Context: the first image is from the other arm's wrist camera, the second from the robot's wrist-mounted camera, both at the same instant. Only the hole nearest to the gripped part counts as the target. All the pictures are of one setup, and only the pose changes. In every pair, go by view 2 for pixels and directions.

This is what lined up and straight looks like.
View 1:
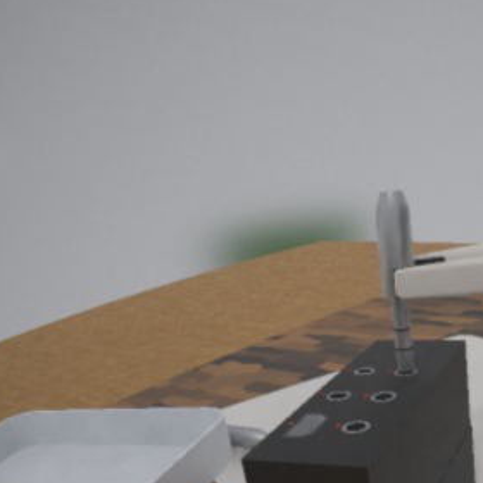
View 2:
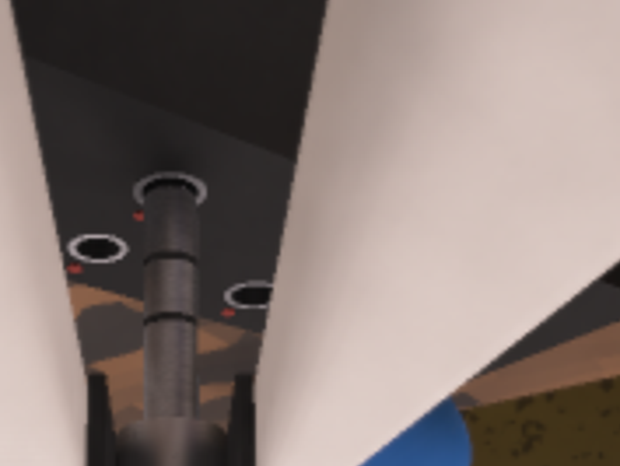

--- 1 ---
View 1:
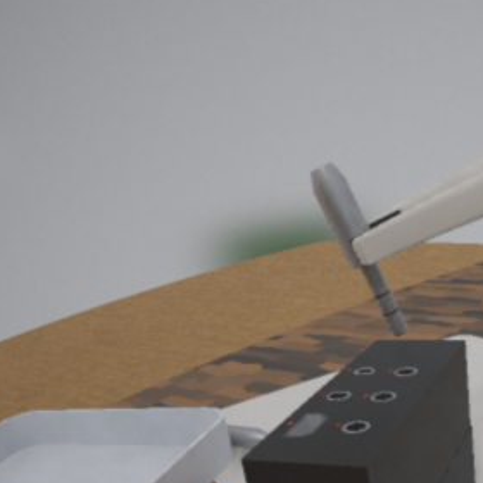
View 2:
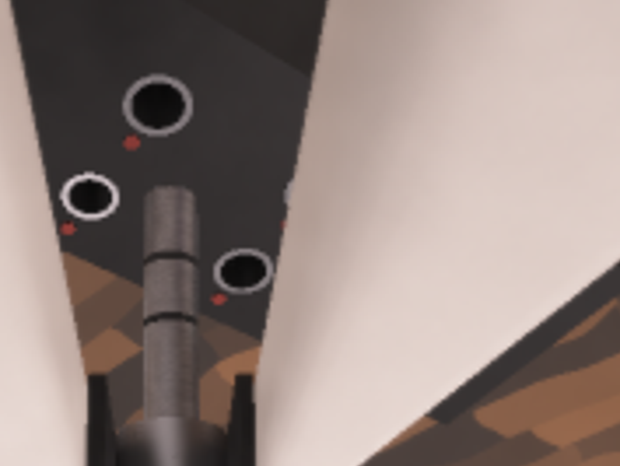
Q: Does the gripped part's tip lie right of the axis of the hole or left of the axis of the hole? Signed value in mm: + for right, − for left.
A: +1.0

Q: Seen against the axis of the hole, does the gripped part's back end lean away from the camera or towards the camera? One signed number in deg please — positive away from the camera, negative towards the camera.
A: +20
